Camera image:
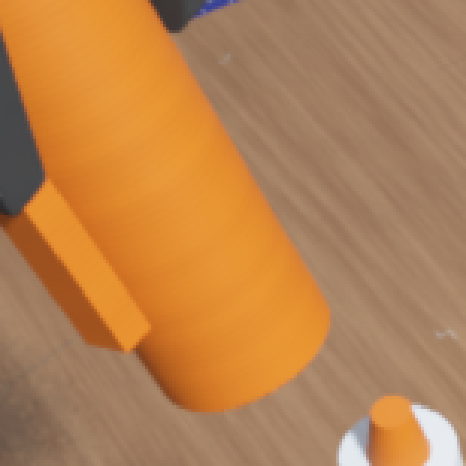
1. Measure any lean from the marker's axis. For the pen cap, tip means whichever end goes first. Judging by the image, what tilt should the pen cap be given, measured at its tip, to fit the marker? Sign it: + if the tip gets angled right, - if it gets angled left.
-14°

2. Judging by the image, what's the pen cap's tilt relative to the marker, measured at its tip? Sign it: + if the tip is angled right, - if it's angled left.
14°

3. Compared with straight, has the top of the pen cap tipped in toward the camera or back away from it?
It has tipped 12 degrees back away from the camera.

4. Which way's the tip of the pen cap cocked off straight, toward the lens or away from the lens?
Toward

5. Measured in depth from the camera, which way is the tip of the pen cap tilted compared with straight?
Toward the camera

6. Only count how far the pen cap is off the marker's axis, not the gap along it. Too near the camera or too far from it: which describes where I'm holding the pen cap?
Too far from it.

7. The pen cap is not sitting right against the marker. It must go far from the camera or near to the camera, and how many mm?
Near to the camera, by 7 mm.

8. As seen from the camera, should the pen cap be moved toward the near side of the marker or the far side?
near

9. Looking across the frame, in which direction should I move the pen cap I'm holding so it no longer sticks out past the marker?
To the right.

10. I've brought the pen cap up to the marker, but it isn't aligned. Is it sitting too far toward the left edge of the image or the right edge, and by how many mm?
The left edge, 9 mm
